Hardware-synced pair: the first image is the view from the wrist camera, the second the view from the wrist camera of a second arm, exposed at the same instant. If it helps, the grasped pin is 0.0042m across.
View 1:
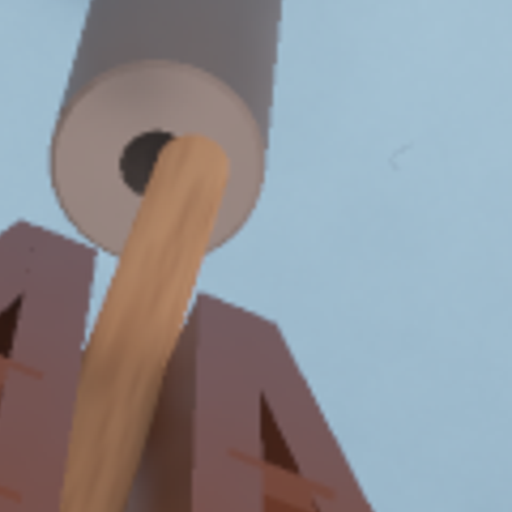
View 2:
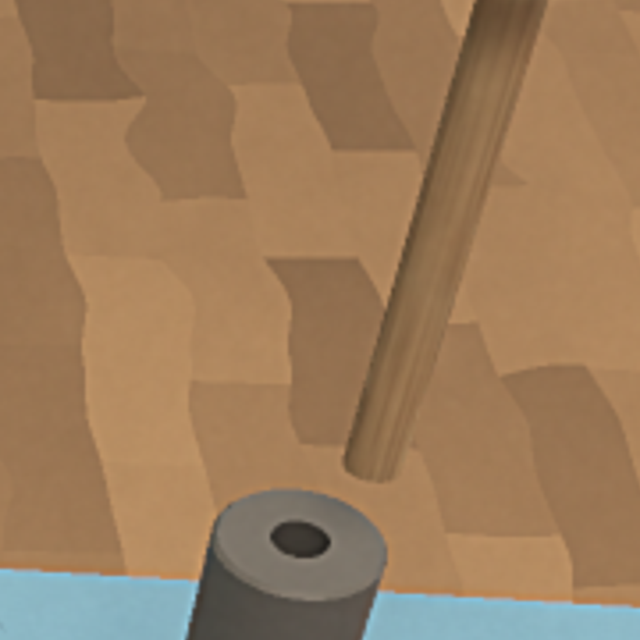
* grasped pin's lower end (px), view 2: [371, 466]
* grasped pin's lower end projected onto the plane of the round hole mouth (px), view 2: [347, 548]

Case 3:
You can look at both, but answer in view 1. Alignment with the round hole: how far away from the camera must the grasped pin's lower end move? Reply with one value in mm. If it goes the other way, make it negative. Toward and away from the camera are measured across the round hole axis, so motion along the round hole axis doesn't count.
2.8

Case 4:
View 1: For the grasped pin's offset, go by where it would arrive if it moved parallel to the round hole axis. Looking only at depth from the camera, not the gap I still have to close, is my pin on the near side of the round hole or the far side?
It's on the near side.
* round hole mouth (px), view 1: [156, 165]

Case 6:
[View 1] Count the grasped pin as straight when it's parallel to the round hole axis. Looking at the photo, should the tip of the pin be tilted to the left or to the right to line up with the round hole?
To the left.
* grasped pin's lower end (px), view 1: [192, 169]
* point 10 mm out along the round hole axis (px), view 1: [145, 223]

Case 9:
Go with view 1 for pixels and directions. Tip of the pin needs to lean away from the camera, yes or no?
No

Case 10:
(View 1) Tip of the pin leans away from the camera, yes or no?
Yes
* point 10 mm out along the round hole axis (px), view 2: [332, 424]
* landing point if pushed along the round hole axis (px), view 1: [199, 129]
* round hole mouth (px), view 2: [300, 539]
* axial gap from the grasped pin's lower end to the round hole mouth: 7.2 mm
